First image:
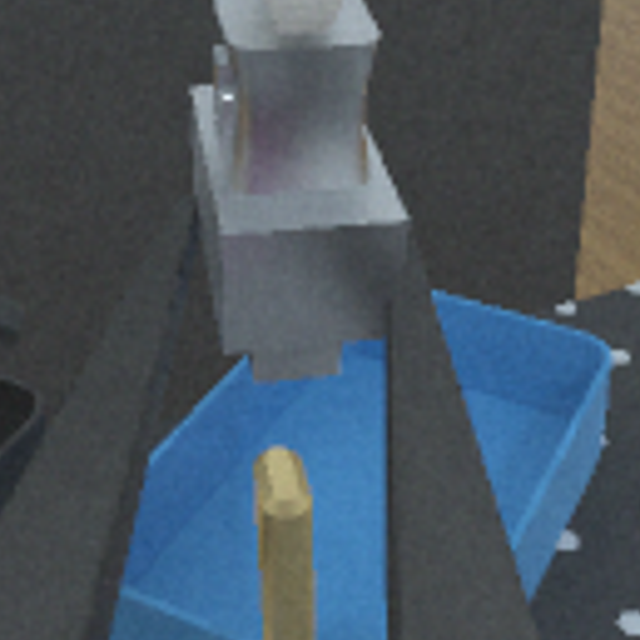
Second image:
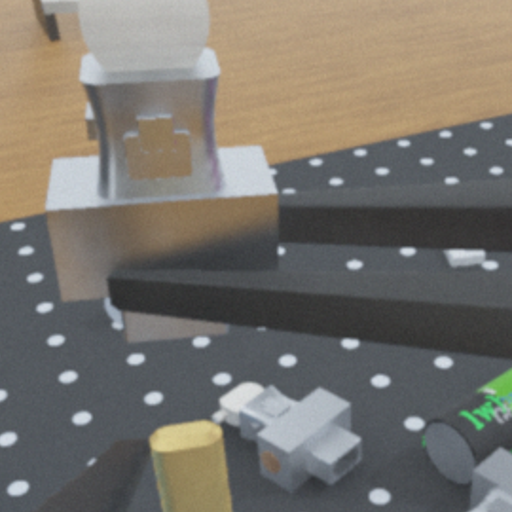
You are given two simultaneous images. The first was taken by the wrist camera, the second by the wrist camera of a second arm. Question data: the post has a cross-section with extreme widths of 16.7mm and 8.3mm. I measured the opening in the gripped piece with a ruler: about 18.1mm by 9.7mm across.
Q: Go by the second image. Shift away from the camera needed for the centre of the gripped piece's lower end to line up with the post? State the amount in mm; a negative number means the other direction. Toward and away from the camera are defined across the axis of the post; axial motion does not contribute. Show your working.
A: The second image: leading end at [175, 322], post at [184, 430]
The first image: leading end at [286, 335], post at [281, 472]
Let g be the gap along the axis, d the offset away from the second image's camera, and s the offset to the right in the second image
s ≈ 1.8 mm
In the second image it looks 22.8 mm out along the axis: 0.76 g + 0.65 d = 22.8
In the first image it looks 1.6 mm across the axis (right is positive): 0.99 d + 0.16 s = 1.6
Solving: g = 28.9 mm, d = 1.3 mm
Final answer: -1.3

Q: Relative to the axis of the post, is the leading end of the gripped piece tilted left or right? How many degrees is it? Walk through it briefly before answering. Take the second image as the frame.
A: Leading end at [175, 322]
50 mm back along its center line: [151, 85]
If it were straight, that would be at [139, 90]
The difference has a component of 13.2 px right
At about 5.64 px/mm, that's 13.2 / 5.64 = 2.3 mm
Its top leans asin(2.3 / 50) = 3° that way, so its leading end points left
Final answer: Left, 3°

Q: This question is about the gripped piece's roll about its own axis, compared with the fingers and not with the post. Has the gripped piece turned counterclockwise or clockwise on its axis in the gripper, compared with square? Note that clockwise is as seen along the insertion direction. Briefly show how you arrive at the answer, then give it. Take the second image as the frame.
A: Across its leading end, its midline runs from [124, 327] to [226, 318]
Square in the fingers, that would run from [125, 321] to [226, 324]
So it's rolled about 13° counterclockwise
Final answer: Counterclockwise

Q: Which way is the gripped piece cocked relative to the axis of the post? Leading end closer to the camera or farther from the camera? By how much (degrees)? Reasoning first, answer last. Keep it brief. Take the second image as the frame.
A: If it were straight, the gripped piece would be seen about 56° from end-on
It's seen about 59° from end-on
Its top leans 59 - 56 = 3° farther from the camera, so its leading end points closer to the camera
Final answer: Closer, 3°
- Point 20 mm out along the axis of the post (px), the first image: [277, 375]
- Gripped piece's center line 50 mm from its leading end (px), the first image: [292, 35]
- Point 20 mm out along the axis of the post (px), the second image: [173, 360]
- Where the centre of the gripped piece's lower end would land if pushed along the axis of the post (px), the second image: [191, 425]
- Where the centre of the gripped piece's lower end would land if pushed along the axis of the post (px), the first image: [291, 478]

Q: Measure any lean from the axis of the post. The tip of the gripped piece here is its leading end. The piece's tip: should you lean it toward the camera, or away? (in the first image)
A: toward

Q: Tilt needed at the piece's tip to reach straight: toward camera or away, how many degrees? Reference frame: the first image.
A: Toward, 2°
